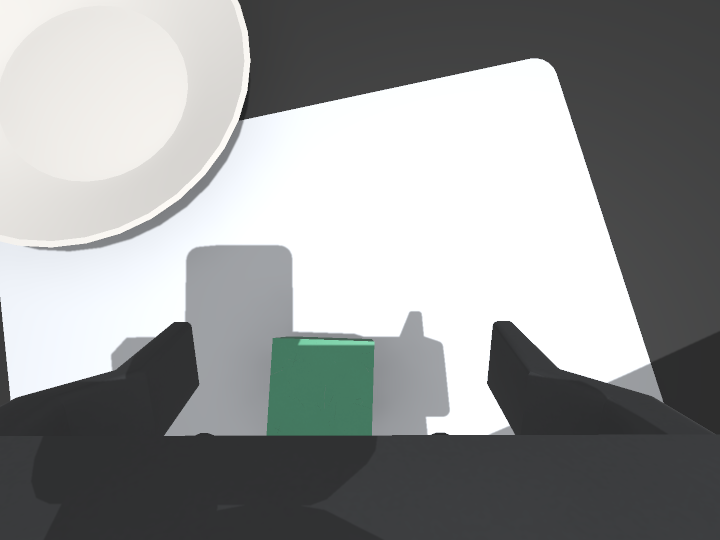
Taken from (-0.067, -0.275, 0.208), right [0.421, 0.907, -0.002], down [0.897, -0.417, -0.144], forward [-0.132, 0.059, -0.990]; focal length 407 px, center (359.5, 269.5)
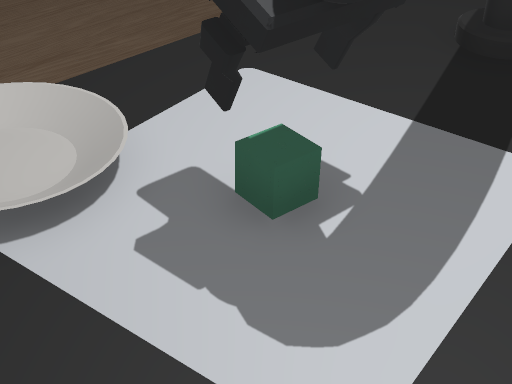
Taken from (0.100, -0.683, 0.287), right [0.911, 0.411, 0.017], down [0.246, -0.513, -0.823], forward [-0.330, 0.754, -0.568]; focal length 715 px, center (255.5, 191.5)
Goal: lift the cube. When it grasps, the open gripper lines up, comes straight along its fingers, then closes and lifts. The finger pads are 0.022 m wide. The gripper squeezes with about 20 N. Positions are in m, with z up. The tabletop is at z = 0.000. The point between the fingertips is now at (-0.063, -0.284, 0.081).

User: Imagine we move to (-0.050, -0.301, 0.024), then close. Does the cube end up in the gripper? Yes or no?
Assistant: Yes

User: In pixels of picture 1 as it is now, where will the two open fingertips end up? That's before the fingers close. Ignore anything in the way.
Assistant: (222, 390) and (427, 390)
